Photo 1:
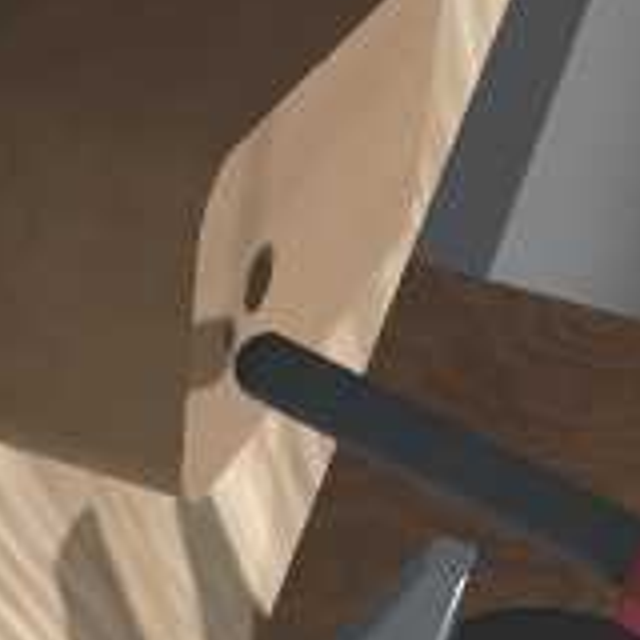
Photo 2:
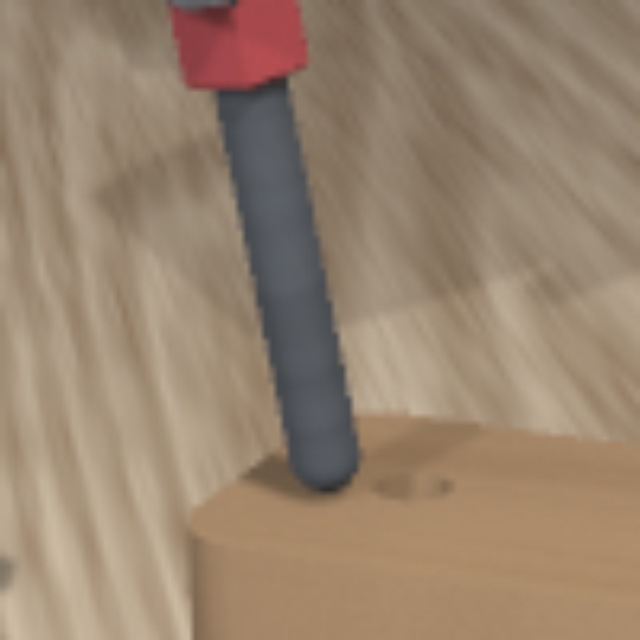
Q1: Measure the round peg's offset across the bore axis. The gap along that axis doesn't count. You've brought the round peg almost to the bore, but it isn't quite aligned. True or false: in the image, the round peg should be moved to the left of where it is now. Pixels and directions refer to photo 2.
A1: False

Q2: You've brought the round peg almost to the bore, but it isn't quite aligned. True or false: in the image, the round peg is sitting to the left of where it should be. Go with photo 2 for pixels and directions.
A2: True

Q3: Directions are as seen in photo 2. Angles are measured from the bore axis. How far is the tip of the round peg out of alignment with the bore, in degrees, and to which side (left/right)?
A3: 9 degrees, right

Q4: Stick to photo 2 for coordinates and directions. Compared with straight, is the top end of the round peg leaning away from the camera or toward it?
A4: Toward

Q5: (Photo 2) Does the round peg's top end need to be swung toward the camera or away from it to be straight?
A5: The top end needs to be swung away from the camera.

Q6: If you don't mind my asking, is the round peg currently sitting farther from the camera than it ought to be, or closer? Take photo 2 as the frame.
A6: closer

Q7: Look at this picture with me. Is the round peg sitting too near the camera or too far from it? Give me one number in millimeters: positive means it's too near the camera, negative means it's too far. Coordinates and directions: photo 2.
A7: +1 mm
